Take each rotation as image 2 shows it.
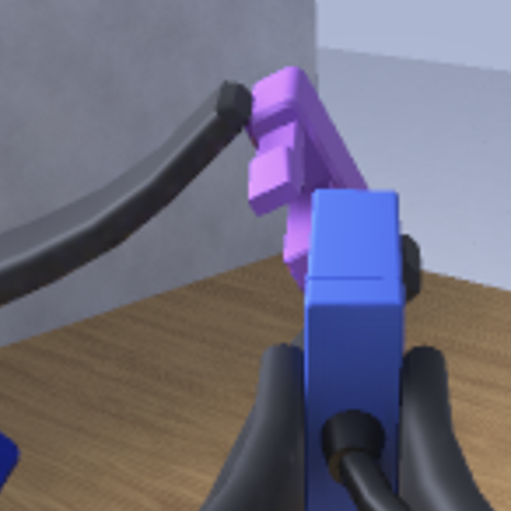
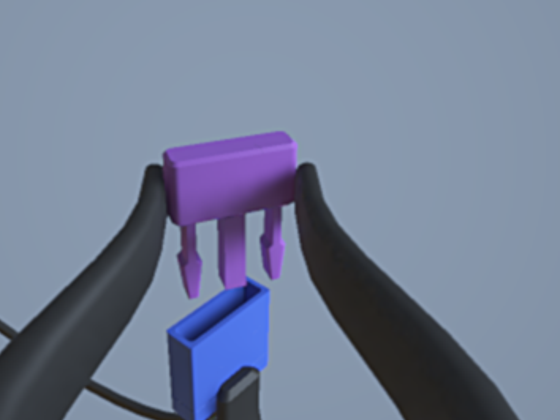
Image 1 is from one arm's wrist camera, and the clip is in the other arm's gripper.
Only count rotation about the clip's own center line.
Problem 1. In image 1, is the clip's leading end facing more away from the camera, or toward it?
toward
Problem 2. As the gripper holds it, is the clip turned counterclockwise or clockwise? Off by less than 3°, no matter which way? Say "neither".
counterclockwise
